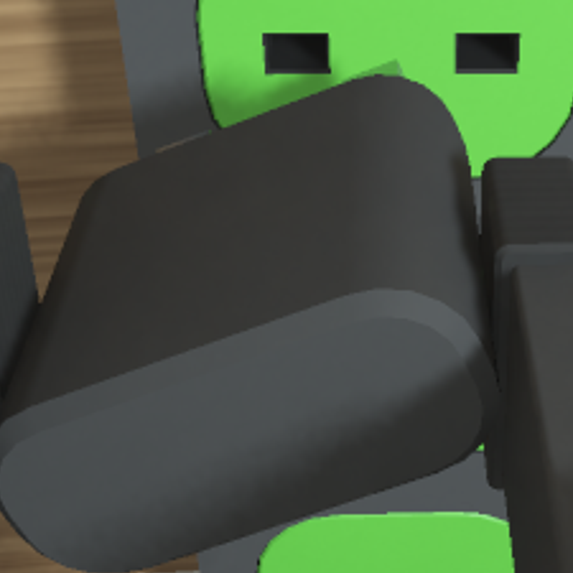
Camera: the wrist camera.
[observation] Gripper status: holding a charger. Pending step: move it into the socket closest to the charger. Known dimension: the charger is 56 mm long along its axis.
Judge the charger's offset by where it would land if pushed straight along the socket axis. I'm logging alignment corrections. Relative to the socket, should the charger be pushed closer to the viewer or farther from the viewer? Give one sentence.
It should be pushed closer to the viewer.
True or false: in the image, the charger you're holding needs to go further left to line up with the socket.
False
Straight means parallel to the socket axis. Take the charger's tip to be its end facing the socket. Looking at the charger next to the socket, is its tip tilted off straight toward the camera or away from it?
Its tip is tilted off away from the camera.
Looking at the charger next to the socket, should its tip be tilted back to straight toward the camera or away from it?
Its tip should be tilted back toward the camera.
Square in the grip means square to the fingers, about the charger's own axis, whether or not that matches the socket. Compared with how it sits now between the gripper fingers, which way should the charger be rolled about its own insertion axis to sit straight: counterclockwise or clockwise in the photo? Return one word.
clockwise
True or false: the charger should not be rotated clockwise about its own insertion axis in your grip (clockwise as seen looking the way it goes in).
False
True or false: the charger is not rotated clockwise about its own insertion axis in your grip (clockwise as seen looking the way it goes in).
True
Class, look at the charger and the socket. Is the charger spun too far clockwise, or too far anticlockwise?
anticlockwise
